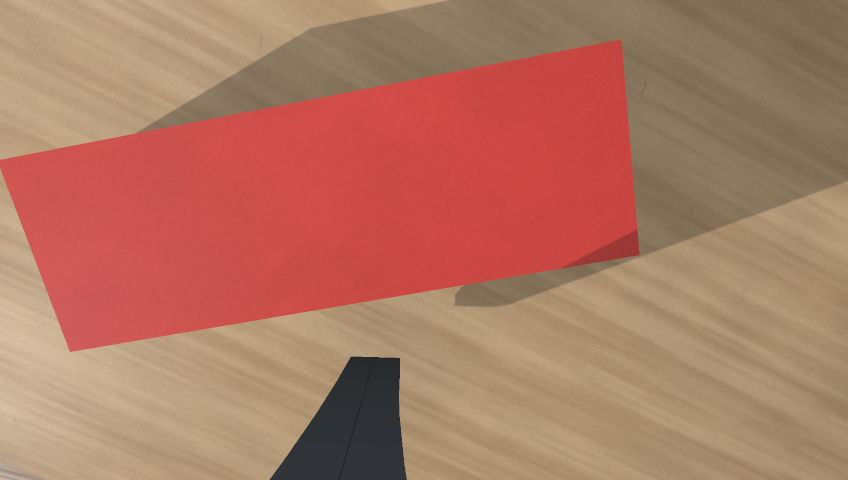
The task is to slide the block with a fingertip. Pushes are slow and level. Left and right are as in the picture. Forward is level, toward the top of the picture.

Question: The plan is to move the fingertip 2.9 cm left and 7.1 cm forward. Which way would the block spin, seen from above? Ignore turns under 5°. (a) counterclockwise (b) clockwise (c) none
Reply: b

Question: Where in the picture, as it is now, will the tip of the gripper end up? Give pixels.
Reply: (254, 103)

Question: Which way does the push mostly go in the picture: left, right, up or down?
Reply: up

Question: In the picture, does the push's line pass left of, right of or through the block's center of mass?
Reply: Left of it
